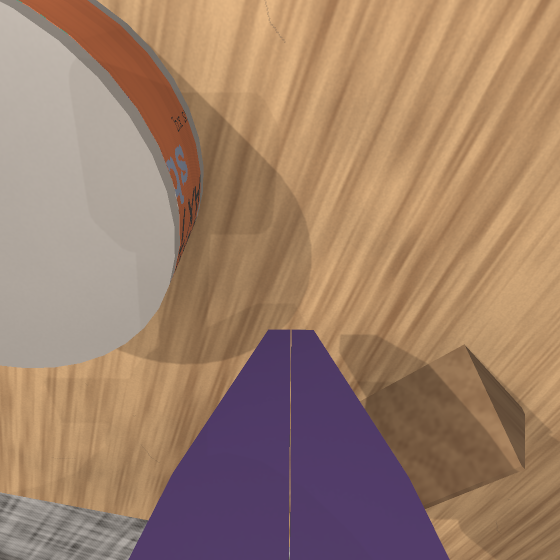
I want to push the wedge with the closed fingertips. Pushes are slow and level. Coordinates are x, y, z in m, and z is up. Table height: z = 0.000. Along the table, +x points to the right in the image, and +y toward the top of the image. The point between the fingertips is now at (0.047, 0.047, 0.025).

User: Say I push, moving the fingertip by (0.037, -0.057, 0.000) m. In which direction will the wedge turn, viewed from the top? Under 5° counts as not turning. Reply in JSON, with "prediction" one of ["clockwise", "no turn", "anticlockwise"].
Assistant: {"prediction": "anticlockwise"}

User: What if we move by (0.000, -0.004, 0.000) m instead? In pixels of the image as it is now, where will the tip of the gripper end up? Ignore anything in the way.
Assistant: (290, 347)

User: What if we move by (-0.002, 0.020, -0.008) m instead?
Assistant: (285, 258)

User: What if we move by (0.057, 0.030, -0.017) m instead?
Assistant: (511, 211)

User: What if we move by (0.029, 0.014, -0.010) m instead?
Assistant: (401, 275)

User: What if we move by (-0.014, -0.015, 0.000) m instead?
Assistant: (240, 375)

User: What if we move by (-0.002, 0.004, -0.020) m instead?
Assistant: (284, 282)
